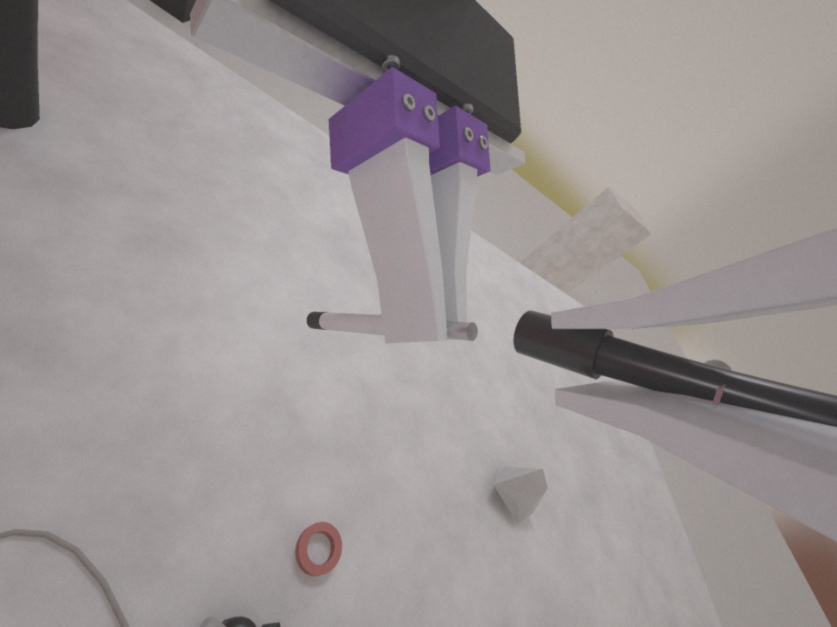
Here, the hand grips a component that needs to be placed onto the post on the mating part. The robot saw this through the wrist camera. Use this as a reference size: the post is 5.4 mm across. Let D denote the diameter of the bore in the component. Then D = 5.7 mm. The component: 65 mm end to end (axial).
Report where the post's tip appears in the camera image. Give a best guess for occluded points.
x=472, y=331

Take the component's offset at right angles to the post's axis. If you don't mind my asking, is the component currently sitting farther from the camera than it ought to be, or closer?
farther

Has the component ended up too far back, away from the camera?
Yes

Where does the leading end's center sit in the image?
x=524, y=331

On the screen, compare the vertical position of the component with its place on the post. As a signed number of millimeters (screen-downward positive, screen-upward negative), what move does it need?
+1.0 mm

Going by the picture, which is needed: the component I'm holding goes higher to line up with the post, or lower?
lower

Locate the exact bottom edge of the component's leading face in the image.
x=519, y=353

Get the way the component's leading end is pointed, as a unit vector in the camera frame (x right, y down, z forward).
[-0.71, -0.23, 0.67]

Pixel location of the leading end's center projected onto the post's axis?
x=504, y=334

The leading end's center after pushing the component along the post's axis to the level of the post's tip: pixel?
x=494, y=329

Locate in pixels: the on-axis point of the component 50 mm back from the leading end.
x=750, y=398

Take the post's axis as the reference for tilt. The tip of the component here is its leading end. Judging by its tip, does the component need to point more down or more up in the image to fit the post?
down

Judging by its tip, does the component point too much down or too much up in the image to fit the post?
up

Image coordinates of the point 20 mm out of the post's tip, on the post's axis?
x=538, y=336
